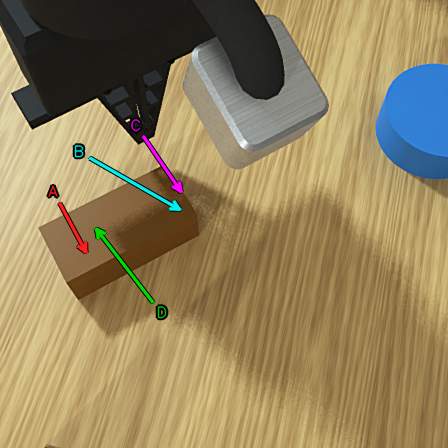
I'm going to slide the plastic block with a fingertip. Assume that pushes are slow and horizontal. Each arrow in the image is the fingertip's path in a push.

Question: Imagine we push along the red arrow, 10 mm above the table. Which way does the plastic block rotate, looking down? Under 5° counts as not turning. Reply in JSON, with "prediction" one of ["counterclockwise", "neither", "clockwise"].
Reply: {"prediction": "counterclockwise"}
